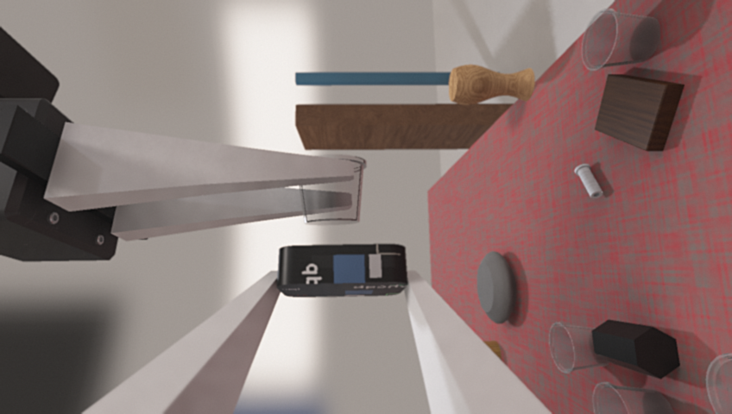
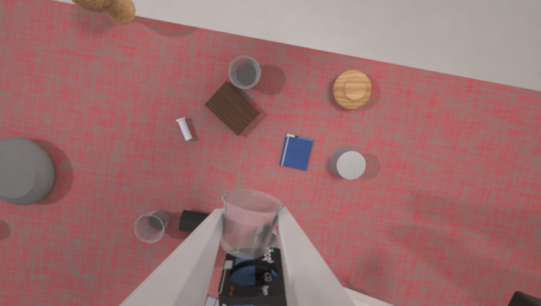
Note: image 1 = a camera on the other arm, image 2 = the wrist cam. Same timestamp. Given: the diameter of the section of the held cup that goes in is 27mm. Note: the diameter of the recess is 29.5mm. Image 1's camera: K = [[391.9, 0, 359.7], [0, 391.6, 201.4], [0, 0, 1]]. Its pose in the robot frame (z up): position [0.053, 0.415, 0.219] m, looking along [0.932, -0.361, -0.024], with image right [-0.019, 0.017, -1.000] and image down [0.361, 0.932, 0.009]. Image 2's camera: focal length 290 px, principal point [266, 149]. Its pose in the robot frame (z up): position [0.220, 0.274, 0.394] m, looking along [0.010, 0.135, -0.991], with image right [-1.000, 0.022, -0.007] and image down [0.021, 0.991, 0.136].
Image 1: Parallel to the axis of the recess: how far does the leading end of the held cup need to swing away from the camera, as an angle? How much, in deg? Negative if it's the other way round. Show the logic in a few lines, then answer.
Leading end at [331, 223]
10 mm back along its center line: [331, 202]
If it were straight, that would be at [331, 204]
The difference has a component of 1.6 px towards the camera
At about 0.72 px/mm, that's 1.6 / 0.72 = 2.2 mm
Its rear end leans asin(2.2 / 10) = 13° that way, so its leading end points away from the camera
So: -13

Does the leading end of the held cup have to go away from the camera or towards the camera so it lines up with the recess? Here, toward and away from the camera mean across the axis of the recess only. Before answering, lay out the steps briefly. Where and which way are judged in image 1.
Image 1: leading end at [331, 223], recess at [335, 255]
Image 2: leading end at [243, 246], recess at [253, 271]
Let g be the gap along the axis, d the offset away from image 1's camera, and s the offset to the right in image 1
s ≈ -1.4 mm
In image 1 it looks 16.1 mm out along the axis: 0.97 g - 0.23 d = 16.1
In image 2 it looks -5.7 mm across the axis (right is positive): -1.0 d + 0.02 s = -5.7
Solving: g = 17.9 mm, d = 5.7 mm
So: towards
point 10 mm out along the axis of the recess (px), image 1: [334, 235]
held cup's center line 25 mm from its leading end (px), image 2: [251, 207]
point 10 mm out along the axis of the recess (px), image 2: [253, 256]
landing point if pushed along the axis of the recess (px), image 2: [244, 273]
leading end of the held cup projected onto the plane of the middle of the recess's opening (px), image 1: [331, 258]
